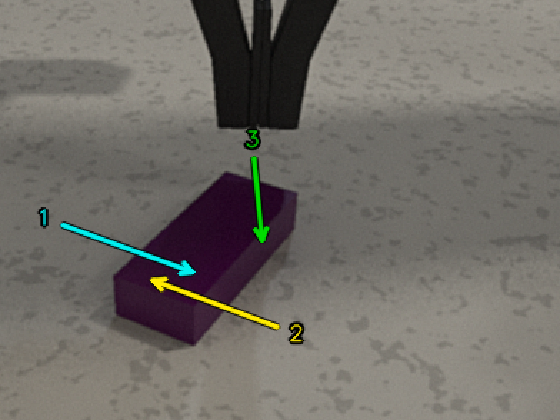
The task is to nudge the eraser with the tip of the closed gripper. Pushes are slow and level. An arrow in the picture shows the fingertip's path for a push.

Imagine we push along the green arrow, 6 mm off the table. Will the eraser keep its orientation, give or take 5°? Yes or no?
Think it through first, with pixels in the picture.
The push goes from (254, 158) to (262, 240).
In the picture, it goes mostly down.
The center of mass is at (211, 250).
The push's line passes right of the center of mass.
Pushing down, right of the center of mass, turns it clockwise.
Answer: No
